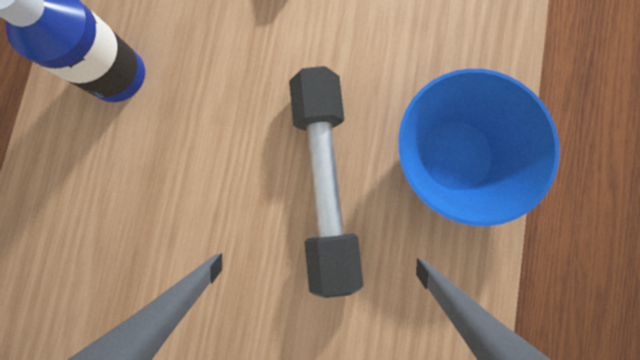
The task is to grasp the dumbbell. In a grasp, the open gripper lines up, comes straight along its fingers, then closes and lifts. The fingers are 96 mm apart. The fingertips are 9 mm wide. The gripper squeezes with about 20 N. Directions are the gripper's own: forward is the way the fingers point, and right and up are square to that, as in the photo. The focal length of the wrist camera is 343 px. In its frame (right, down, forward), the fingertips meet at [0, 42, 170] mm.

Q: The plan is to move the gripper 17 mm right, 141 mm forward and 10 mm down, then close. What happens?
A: It swings in the fingers, since they grip too far from its center of mass.

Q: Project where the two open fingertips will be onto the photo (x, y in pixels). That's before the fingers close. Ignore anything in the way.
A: [286, 214] and [392, 217]

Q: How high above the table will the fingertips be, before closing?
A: 15 mm

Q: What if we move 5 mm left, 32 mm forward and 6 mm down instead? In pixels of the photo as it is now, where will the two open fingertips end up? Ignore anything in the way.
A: [230, 249] and [393, 253]

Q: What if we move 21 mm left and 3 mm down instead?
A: [180, 266] and [373, 271]

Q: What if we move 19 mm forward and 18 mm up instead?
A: [232, 215] and [408, 220]

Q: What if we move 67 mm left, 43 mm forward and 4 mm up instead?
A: [135, 226] and [289, 230]
